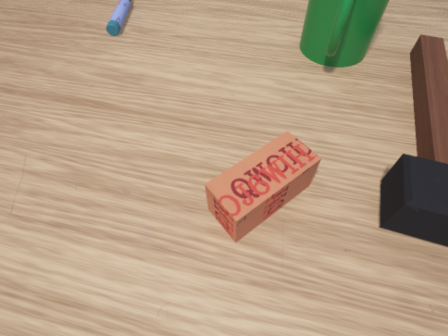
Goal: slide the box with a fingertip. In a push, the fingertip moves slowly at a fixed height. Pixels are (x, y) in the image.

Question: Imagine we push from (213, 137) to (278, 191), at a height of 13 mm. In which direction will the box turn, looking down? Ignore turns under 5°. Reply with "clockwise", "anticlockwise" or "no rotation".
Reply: clockwise
